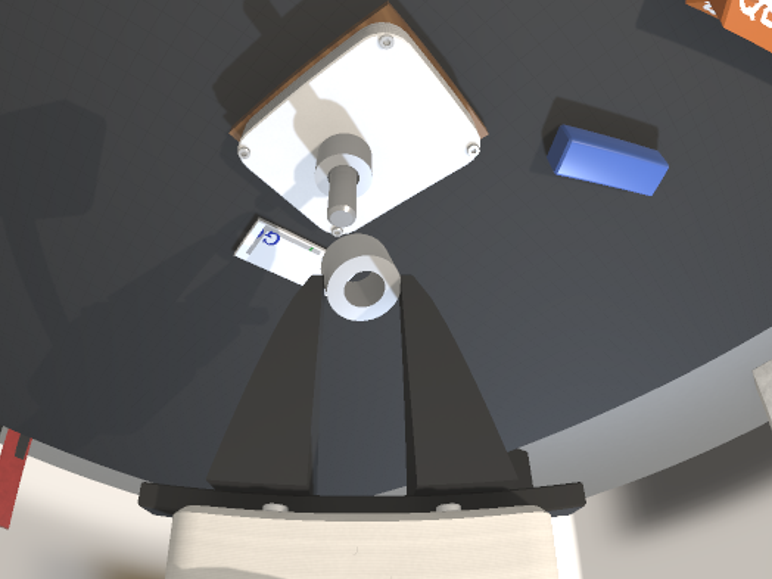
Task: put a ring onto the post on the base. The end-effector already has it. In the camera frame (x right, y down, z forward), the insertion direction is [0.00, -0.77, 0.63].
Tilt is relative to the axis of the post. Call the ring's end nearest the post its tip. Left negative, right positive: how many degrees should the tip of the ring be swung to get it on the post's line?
10°
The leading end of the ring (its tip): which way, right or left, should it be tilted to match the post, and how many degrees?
Right, 10°
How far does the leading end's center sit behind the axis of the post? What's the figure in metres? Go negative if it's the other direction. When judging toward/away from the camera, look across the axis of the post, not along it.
0.0027
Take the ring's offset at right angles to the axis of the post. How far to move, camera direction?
2.7 mm toward the camera.
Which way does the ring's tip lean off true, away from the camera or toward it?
Away
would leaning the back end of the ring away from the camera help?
yes
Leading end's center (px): [355, 265]
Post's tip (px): [341, 218]
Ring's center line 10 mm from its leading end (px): [361, 280]
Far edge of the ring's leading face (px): [355, 294]
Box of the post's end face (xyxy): [330, 210, 352, 227]
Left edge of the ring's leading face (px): [320, 267]
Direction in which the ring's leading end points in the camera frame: [-0.19, -0.52, 0.83]
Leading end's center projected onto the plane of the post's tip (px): [355, 225]
